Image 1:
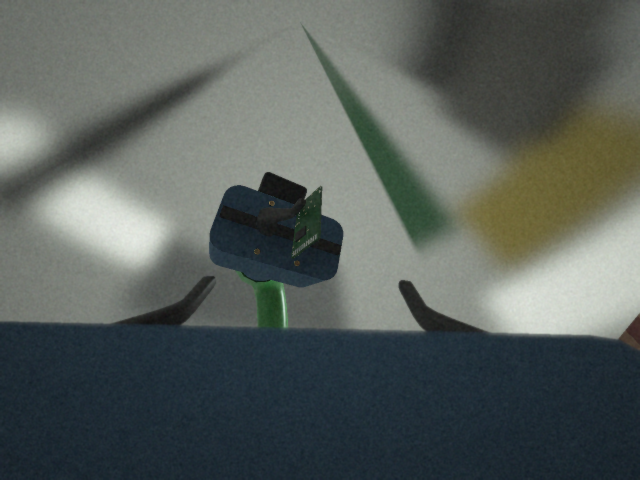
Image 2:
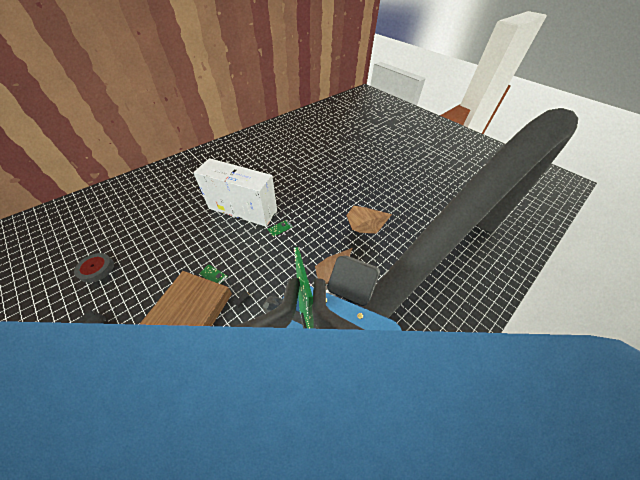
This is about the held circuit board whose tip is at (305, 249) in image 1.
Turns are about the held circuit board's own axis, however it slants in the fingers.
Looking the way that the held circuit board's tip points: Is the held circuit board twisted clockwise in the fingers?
no
